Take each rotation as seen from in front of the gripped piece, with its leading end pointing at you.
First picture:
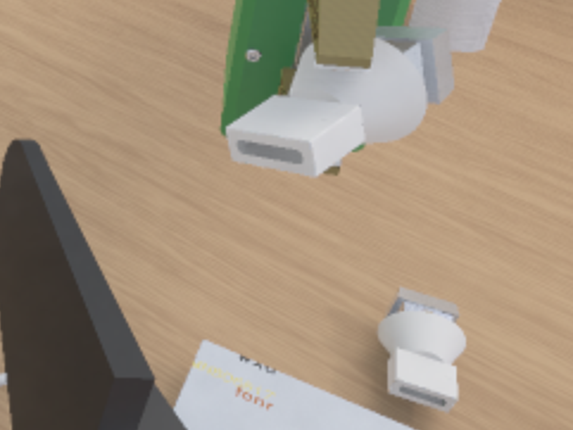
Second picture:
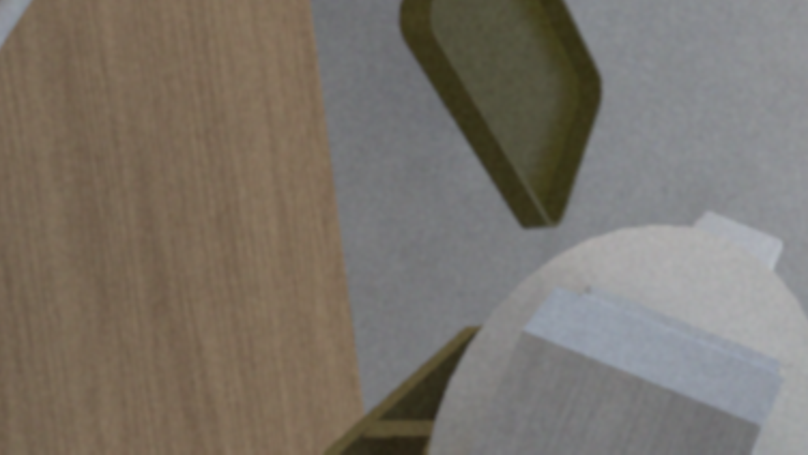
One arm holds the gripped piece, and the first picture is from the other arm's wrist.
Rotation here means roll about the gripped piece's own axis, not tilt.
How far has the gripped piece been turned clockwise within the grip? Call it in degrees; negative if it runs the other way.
-21.7
